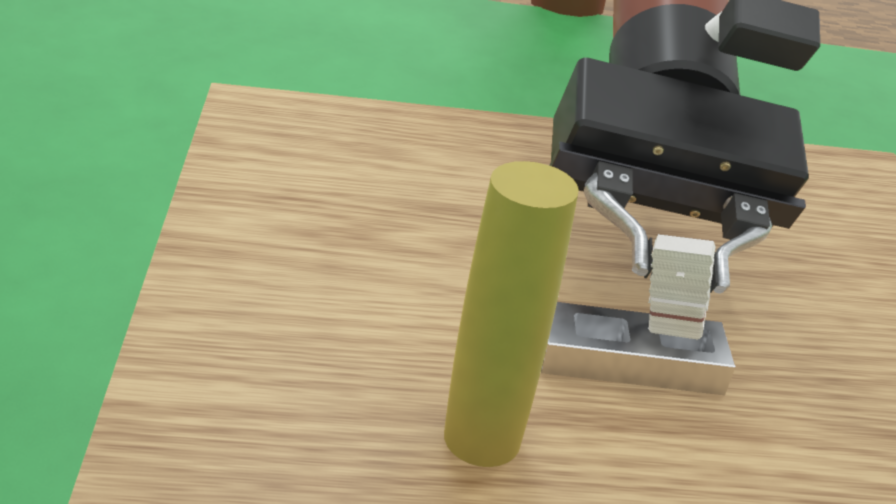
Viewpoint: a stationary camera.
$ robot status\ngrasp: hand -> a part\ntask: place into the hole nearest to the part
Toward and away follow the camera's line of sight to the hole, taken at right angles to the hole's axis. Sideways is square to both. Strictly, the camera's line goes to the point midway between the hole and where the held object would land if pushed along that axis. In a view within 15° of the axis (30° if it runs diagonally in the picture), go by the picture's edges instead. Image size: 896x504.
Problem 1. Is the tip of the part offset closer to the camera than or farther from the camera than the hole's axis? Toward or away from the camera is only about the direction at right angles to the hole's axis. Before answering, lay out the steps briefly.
Tip at (676, 325), hole at (686, 337)
Gap along the axis ≈ 7.1 mm
Pushed straight in, it lands at (673, 337)
Its miss has a component of 3.4 px closer to the camera
Scale that way ≈ 1.22 px/mm
Offset = 3.4 / 1.22 = 2.8 mm
Final answer: Closer
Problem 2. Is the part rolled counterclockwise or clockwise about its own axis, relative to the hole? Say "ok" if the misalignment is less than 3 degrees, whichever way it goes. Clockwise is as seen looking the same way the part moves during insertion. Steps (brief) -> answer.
Across its tip, its midline runs from (651, 322) to (702, 329)
Matched to the hole, that would run from (651, 326) to (701, 325)
So it's rolled about 15° clockwise
Final answer: Clockwise
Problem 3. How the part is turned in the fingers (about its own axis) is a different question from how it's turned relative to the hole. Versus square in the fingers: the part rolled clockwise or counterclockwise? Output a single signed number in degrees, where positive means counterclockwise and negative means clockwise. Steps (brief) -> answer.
Across its tip, its midline runs from (651, 322) to (702, 329)
Square in the fingers, that would run from (651, 326) to (701, 325)
So it's rolled about 15° clockwise
Final answer: -15
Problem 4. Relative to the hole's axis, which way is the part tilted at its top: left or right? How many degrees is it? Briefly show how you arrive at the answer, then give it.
Tip at (676, 325)
30 mm back along its center line: (681, 274)
If it were straight, that would be at (693, 274)
The difference has a component of 11.3 px left
At about 2.24 px/mm, that's 11.3 / 2.24 = 5.0 mm
Its top leans asin(5.0 / 30) = 10° that way, so its tip points right
Final answer: Left, 10 degrees
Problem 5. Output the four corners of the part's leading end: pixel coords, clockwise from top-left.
(654, 312), (703, 319), (700, 339), (649, 332)
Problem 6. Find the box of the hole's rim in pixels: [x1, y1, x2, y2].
[656, 322, 716, 353]
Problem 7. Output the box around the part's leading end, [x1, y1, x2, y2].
[649, 312, 703, 339]
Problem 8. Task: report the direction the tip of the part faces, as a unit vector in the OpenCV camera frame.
[0.05, 0.82, 0.56]
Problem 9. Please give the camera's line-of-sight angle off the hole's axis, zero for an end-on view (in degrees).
54 degrees
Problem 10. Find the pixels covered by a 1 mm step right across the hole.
2.2
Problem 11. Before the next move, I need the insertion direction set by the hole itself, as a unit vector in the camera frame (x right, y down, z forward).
[-0.13, 0.82, 0.56]
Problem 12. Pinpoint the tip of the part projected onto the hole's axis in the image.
(689, 326)
